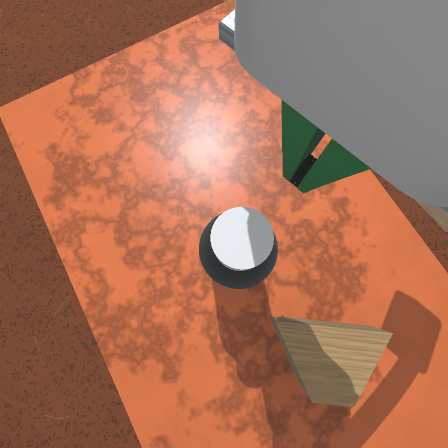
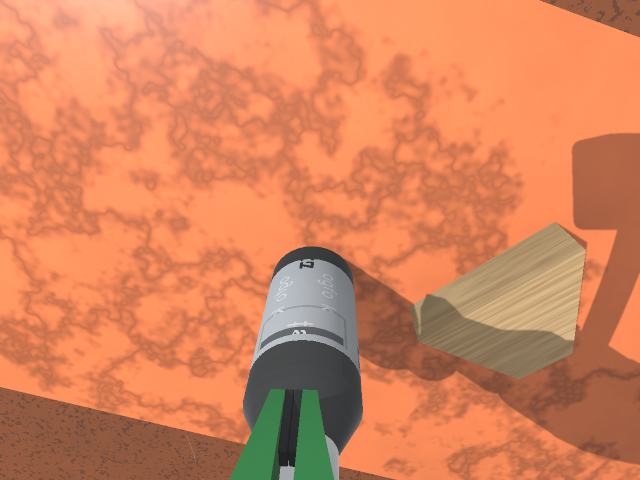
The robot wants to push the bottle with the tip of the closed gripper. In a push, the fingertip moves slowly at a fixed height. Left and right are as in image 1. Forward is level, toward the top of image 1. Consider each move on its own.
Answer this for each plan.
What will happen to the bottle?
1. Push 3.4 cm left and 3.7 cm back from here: It starts to tip over.
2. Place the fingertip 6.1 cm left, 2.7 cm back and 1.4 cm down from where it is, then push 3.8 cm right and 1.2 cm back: It starts to tip over.
